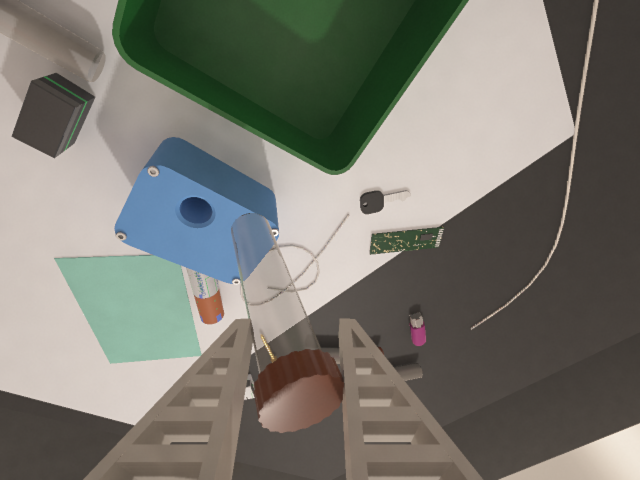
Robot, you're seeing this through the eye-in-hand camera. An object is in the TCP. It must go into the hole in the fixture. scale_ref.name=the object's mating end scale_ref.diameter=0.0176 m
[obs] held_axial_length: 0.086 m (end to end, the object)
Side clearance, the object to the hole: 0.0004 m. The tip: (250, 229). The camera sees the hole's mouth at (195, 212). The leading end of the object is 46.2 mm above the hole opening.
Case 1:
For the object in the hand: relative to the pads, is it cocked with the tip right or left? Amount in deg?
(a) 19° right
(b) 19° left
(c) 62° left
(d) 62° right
b
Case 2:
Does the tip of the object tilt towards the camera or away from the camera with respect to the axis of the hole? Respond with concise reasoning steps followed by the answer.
Tip at (250, 229)
50 mm back along its center line: (273, 304)
If it were straight, that would be at (248, 314)
The difference has a component of 11.3 px towards the camera
At about 2.16 px/mm, that's 11.3 / 2.16 = 5.2 mm
Its tail end leans asin(5.2 / 50) = 6° that way, so its tip points away from the camera
So: Away
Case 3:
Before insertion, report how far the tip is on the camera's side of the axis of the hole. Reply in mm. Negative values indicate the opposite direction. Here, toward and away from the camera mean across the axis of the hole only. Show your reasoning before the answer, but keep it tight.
Tip at (250, 229), hole at (195, 212)
Gap along the axis ≈ 46.2 mm
Pushed straight in, it lands at (251, 184)
Its miss has a component of 38.8 px towards the camera
Scale that way ≈ 1.51 px/mm
Offset = 38.8 / 1.51 = 25.7 mm
So: 25.7
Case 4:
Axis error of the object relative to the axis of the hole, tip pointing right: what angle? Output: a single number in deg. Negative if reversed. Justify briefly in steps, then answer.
Tip at (250, 229)
50 mm back along its center line: (273, 304)
If it were straight, that would be at (248, 314)
The difference has a component of 22.0 px right
At about 3.04 px/mm, that's 22.0 / 3.04 = 7.2 mm
Its tail end leans asin(7.2 / 50) = 8° that way, so its tip points left
So: -8
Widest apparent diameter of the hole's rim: 33 px
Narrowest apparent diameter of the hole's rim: 26 px
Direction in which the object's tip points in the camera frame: [-0.32, -0.52, 0.79]
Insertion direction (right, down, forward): [-0.15, -0.59, 0.79]
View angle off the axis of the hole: 33°
